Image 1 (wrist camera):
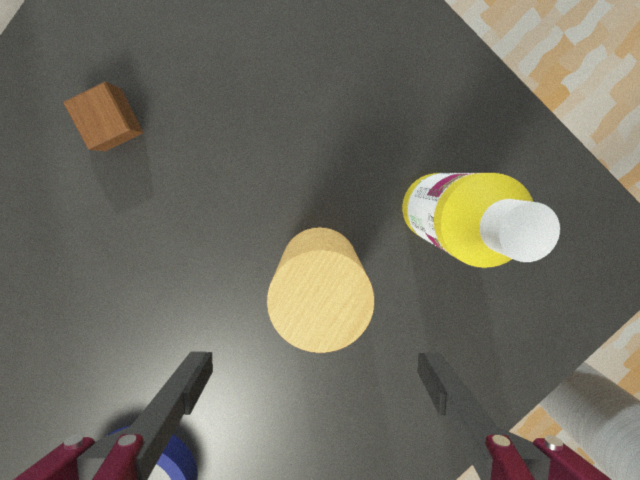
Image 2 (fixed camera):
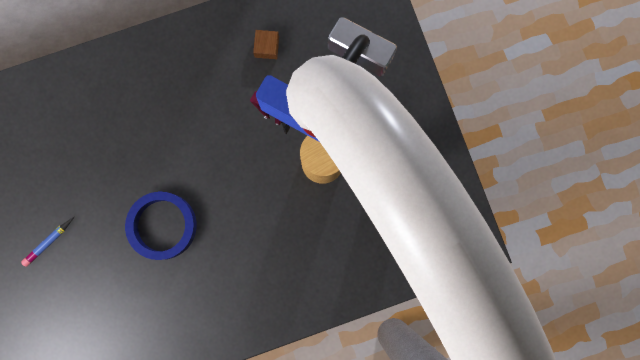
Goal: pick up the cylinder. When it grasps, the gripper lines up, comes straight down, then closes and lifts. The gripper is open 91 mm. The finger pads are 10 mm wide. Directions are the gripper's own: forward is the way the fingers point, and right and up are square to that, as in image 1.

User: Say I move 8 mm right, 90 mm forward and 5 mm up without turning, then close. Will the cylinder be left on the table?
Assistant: No.

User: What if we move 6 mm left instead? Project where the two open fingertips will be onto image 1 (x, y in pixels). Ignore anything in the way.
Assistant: [199, 361] and [404, 362]

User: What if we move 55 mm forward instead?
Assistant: [238, 315] and [393, 316]
